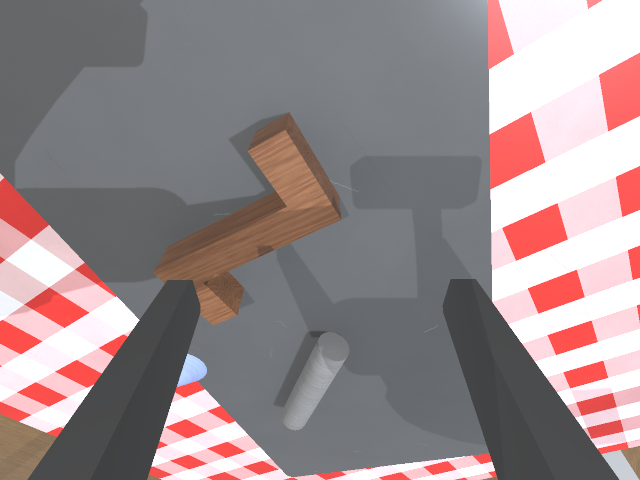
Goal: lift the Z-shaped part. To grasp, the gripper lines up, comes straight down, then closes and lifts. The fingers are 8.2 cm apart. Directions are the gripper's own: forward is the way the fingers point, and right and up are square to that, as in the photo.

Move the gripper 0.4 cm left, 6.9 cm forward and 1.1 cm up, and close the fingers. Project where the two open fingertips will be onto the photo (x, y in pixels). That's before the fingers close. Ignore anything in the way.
(225, 169) and (400, 168)

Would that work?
Yes
